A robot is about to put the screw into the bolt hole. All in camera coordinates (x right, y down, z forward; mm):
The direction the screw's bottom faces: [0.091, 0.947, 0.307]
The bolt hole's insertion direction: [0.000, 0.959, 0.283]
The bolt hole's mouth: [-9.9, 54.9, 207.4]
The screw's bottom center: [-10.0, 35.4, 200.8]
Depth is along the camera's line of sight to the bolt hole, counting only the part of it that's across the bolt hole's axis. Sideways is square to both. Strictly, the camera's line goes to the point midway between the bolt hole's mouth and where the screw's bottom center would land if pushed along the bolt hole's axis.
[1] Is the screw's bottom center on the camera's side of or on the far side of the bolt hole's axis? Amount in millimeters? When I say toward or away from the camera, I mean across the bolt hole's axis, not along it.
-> Camera's side, 0.8 mm
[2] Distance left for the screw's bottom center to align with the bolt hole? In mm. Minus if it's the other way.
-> -0.1
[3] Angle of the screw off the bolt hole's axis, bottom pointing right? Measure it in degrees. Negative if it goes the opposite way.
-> +5
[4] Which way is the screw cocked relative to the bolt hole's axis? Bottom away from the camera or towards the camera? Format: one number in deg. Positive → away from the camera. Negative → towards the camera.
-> +1
